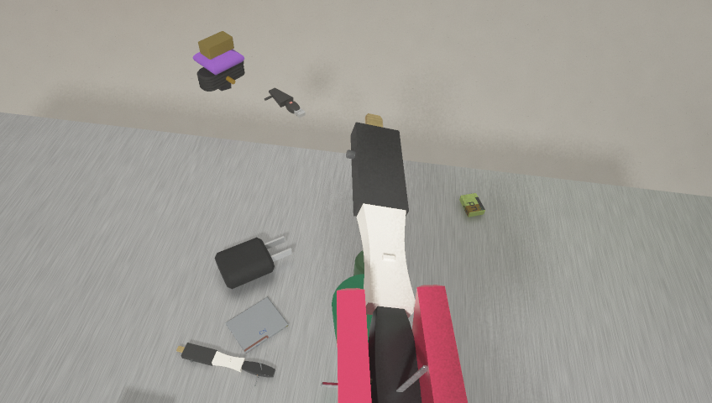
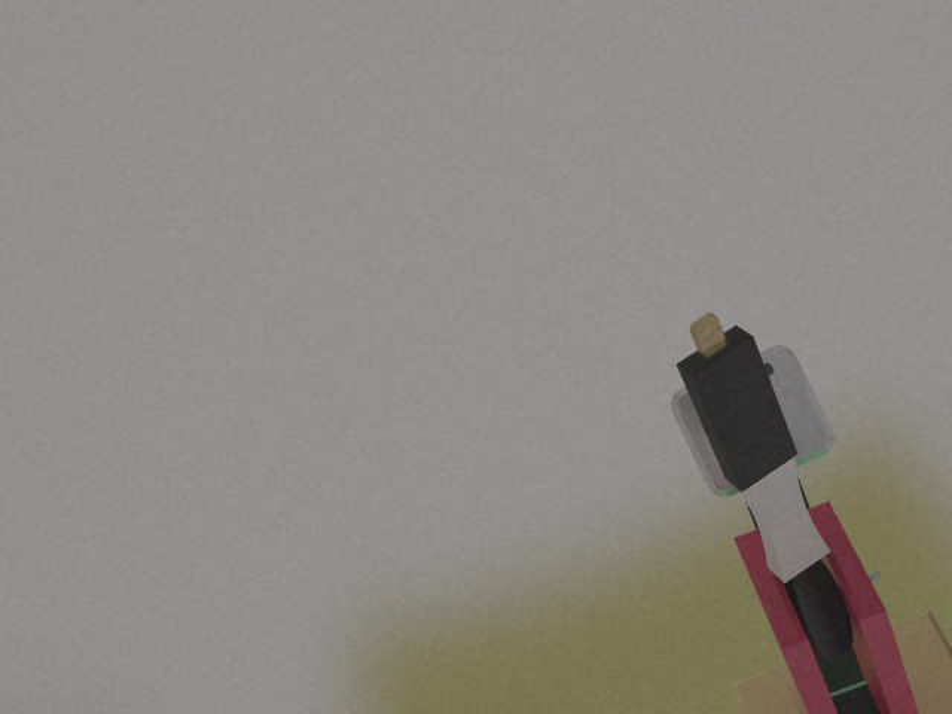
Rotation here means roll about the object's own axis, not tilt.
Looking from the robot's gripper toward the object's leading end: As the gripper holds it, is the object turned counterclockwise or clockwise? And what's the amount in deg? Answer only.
18 degrees clockwise
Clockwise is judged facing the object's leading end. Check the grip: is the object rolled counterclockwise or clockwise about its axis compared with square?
Counterclockwise
